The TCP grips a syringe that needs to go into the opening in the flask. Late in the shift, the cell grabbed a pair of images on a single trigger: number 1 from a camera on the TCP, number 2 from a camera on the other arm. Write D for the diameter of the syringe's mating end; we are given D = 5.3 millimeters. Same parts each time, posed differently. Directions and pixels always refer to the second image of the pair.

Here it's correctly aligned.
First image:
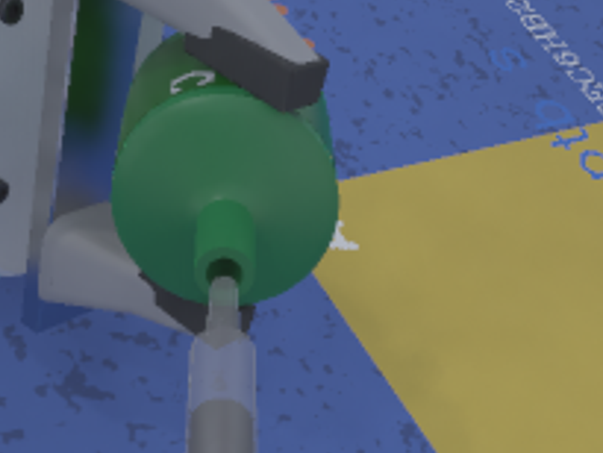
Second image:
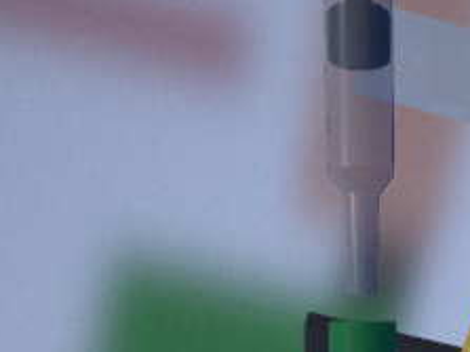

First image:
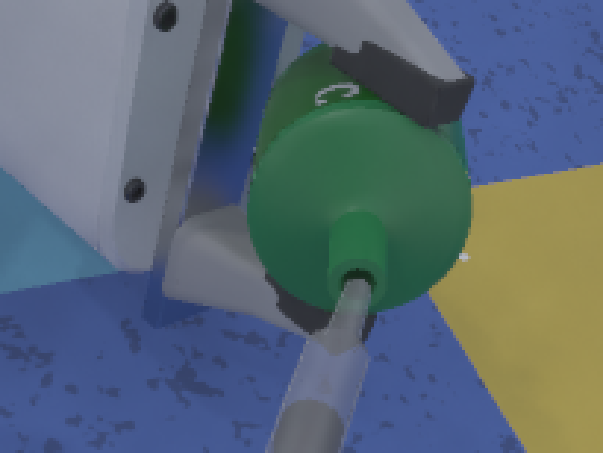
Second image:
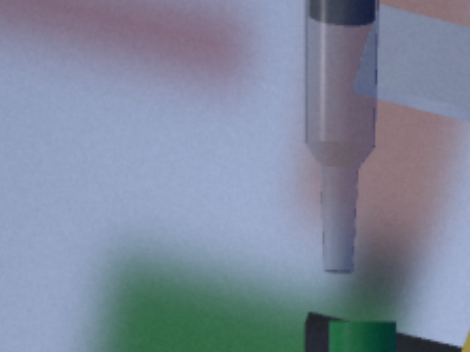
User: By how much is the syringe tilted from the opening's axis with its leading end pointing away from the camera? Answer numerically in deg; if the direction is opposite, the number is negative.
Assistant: 10
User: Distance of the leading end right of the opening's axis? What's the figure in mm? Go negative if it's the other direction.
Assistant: -4
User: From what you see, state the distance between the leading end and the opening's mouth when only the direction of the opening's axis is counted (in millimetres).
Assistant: 7

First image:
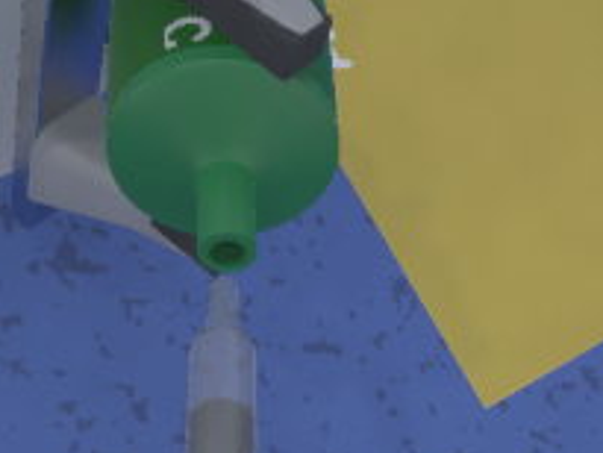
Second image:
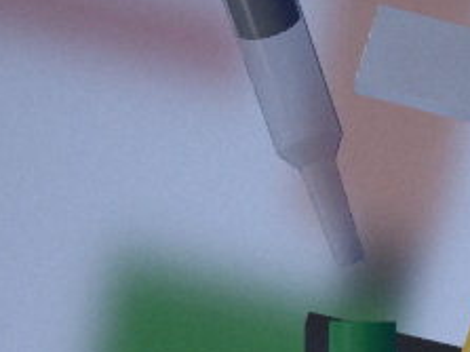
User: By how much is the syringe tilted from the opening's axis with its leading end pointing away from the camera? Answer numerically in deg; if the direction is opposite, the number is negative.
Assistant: 5
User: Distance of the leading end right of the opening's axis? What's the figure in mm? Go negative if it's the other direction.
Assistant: -2
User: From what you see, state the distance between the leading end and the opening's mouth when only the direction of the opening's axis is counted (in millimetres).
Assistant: 8

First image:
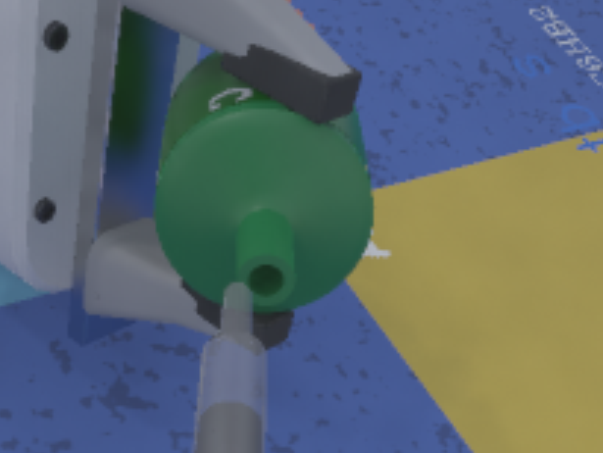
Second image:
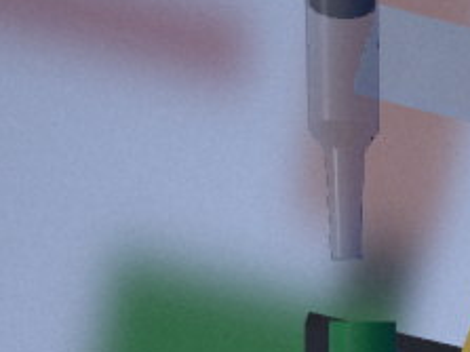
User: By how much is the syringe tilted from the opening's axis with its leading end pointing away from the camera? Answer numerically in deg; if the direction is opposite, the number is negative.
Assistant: 1
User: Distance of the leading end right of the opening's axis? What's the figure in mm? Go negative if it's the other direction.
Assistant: -2
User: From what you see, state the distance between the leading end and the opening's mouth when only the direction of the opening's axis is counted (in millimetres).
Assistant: 9

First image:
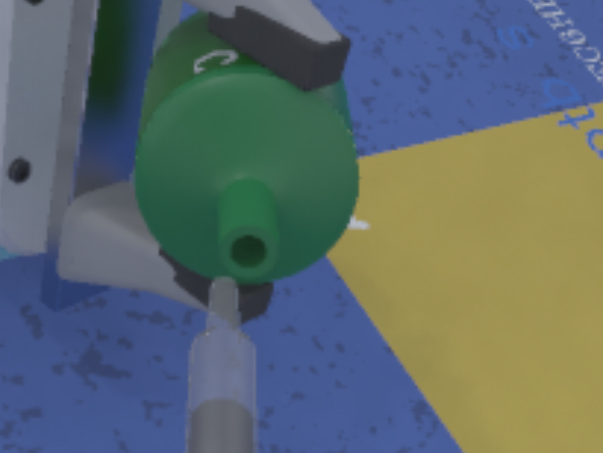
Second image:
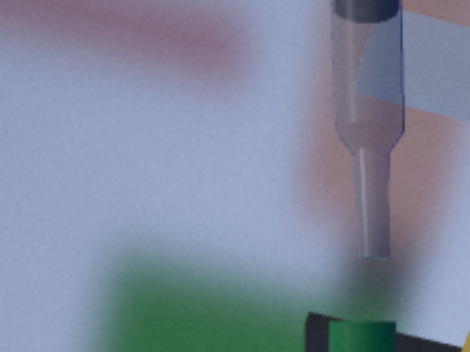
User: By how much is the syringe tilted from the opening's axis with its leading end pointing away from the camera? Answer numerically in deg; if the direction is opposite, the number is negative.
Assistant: 0
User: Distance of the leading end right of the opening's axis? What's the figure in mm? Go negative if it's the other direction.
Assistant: 2
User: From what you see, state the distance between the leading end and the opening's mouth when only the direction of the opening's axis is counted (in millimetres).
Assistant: 9

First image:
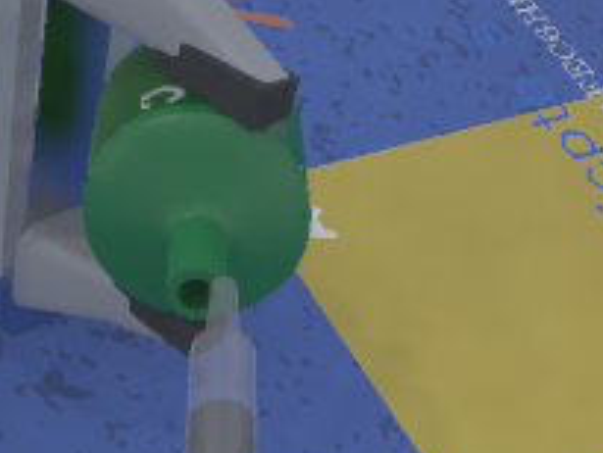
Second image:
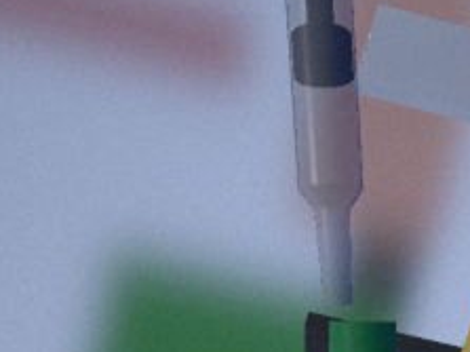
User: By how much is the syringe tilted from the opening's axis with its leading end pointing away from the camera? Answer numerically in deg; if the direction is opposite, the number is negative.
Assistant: 1
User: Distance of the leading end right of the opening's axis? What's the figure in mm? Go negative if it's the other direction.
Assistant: -4
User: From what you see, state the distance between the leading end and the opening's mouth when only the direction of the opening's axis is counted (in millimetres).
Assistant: 2
